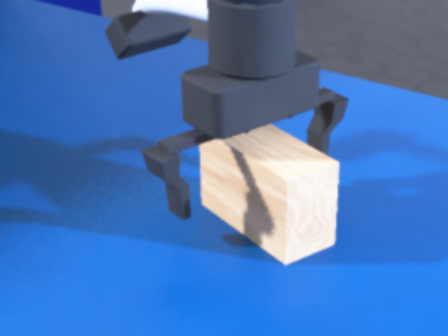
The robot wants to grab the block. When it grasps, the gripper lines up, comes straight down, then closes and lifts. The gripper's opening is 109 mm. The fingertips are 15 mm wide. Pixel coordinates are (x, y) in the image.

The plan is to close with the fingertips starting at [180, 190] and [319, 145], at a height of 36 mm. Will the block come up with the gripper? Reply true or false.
true
